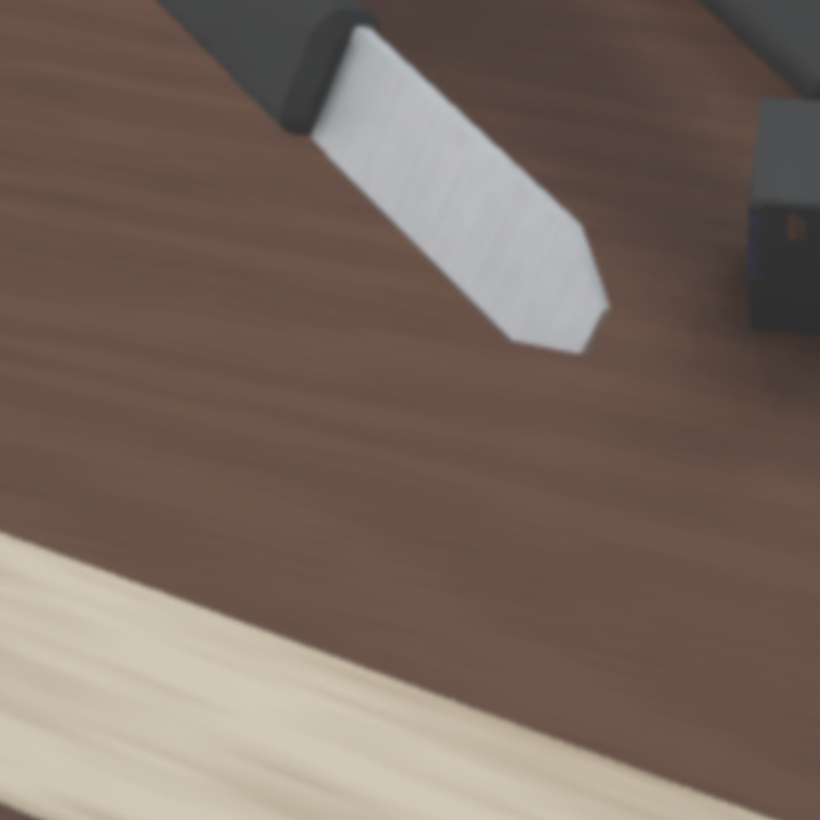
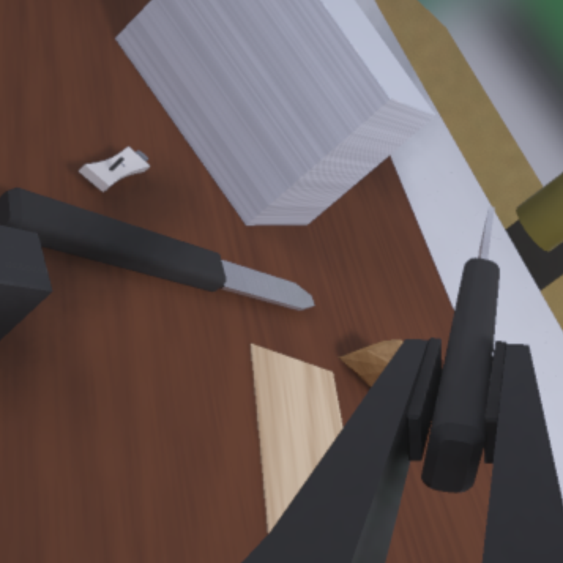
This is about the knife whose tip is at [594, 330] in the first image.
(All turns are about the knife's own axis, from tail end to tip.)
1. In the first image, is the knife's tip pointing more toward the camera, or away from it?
Toward

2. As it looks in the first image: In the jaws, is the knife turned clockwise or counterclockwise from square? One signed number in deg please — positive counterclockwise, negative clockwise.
11

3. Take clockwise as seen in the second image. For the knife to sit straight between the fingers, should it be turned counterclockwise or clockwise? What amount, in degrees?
Counterclockwise, 11°
